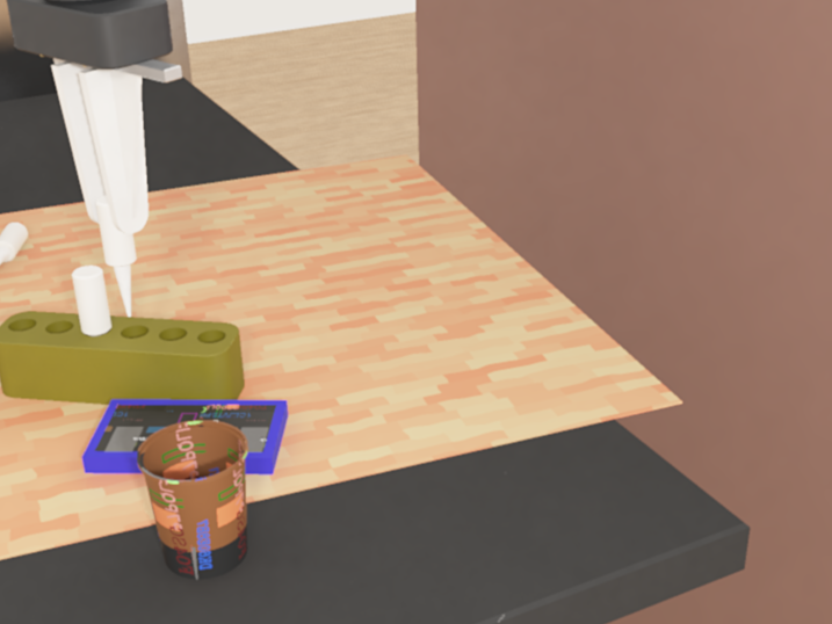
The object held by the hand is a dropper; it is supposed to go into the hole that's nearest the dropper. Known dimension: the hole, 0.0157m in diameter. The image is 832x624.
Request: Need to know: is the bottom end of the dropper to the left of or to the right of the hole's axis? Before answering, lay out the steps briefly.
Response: Tip at [129, 316], hole at [134, 331]
Gap along the axis ≈ 10.7 mm
Pushed straight in, it lands at [132, 333]
Its miss has a component of 2.6 px to the left
Scale that way ≈ 1.83 px/mm
Offset = 2.6 / 1.83 = 1.4 mm
So: Left
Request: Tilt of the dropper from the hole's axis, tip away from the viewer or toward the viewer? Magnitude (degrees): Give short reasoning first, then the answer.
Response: If it were straight, the dropper would be seen about 64° from end-on
It's seen about 64° from end-on
Its top leans 64 - 64 = 0°
So: 0°
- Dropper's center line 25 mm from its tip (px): [123, 275]
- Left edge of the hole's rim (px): [120, 333]
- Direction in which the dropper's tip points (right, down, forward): [0.03, 0.88, 0.47]
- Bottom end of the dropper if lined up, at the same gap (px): [132, 314]
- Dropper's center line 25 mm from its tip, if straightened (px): [123, 275]
